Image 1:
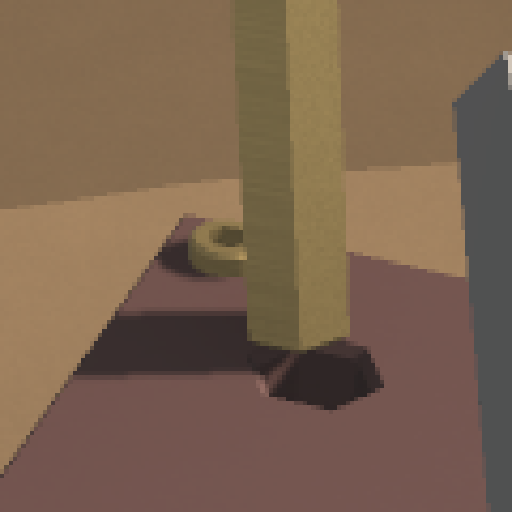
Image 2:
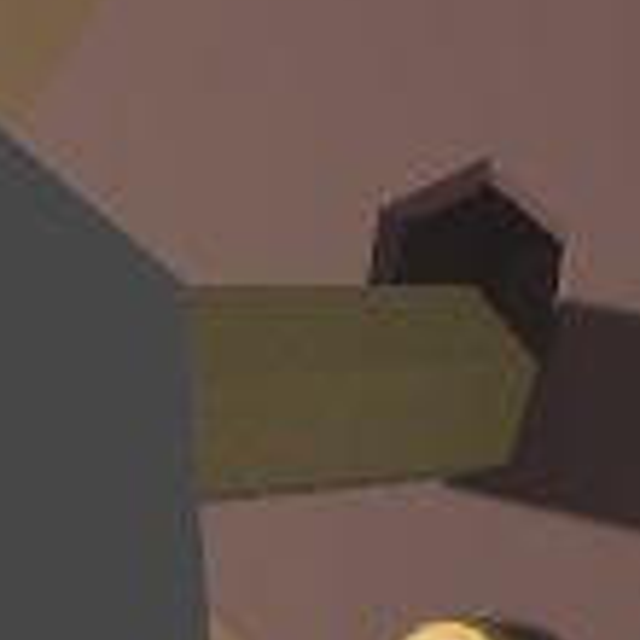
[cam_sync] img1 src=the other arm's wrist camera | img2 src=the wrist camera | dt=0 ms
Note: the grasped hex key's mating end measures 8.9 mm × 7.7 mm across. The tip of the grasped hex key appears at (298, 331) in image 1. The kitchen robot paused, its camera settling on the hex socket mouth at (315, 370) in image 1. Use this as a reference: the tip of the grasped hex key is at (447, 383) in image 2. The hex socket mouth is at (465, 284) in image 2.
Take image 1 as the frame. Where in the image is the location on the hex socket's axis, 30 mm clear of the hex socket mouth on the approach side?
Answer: (353, 15)
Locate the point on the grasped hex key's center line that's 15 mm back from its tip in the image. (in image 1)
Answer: (290, 151)
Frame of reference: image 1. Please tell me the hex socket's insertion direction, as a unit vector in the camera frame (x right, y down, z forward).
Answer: [-0.10, 0.85, 0.52]
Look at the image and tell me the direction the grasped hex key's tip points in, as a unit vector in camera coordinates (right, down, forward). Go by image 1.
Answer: [0.03, 0.90, 0.43]
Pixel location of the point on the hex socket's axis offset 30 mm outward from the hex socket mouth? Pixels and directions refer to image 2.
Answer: (77, 164)
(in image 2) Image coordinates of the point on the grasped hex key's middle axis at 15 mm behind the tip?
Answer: (289, 391)
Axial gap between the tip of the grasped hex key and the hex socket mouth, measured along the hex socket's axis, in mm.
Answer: 0.8 mm
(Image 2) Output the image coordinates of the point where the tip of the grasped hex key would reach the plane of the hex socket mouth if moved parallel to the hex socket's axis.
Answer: (456, 385)
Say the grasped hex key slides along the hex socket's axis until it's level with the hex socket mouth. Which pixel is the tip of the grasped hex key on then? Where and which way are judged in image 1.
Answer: (297, 339)
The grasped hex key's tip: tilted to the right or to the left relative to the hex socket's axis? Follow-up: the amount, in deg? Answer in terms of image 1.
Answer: 8° right
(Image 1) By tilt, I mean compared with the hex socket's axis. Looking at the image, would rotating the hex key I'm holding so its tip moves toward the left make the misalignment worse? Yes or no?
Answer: No
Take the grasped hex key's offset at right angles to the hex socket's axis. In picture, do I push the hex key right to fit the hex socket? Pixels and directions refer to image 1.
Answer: Yes
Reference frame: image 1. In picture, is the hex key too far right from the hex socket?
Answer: No
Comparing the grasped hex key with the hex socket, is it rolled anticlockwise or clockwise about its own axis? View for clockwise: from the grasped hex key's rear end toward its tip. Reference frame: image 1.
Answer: clockwise
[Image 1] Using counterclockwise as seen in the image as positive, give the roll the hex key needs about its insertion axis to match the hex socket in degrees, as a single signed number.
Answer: 11
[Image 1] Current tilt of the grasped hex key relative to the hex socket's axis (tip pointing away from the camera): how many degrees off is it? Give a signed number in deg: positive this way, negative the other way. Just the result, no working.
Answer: -6
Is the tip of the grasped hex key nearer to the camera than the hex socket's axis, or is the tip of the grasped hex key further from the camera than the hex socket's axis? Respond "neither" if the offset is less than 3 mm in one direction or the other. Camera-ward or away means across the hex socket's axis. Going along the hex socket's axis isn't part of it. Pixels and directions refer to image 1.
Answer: further
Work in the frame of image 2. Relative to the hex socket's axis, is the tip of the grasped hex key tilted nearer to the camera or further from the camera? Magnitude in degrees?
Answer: 6° further
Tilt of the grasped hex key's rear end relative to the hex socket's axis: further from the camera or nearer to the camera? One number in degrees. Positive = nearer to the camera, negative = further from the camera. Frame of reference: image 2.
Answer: 6
